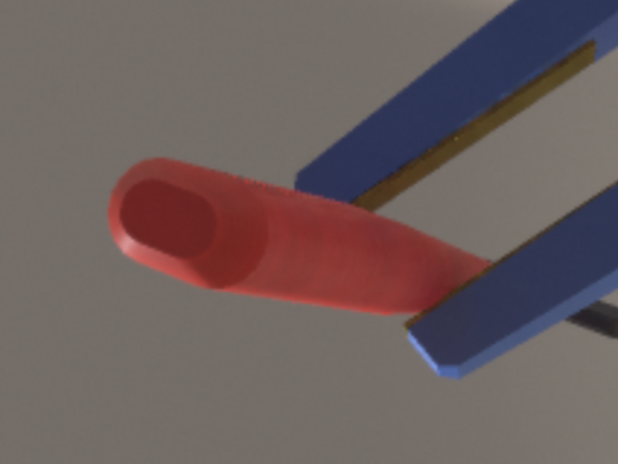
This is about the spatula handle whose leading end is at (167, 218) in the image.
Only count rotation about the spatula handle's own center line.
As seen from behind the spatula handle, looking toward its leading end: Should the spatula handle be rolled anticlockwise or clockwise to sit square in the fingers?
Anticlockwise

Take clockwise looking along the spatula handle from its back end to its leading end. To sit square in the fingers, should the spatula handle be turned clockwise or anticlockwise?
Anticlockwise

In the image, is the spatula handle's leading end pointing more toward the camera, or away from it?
Toward
